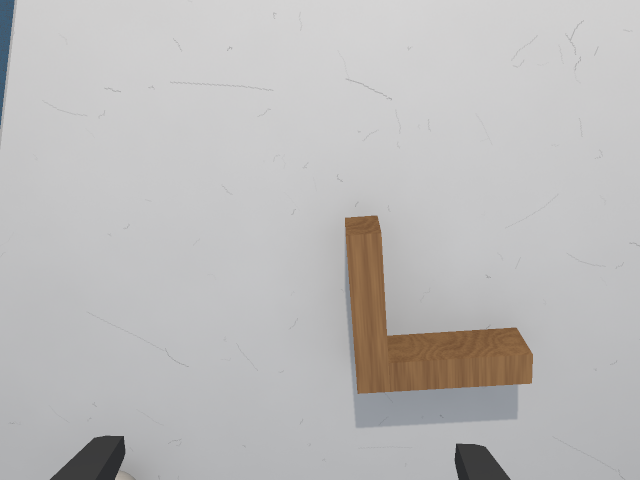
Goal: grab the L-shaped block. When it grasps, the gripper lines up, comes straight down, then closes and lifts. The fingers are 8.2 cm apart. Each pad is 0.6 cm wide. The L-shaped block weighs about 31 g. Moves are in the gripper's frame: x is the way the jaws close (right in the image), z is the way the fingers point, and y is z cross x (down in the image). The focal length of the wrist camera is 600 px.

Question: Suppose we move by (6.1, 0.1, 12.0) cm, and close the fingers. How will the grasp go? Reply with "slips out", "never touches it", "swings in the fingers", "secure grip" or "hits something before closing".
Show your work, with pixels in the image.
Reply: Open fingertips: (356, 271) and (545, 274)
Their height above the table: 1.6 cm
Way in: a finger hits the L-shaped block at (356, 284).
Answer: hits something before closing

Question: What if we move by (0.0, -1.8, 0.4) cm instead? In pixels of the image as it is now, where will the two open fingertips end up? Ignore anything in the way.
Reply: (125, 370) and (460, 376)

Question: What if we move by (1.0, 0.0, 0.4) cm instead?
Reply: (170, 435) and (493, 442)
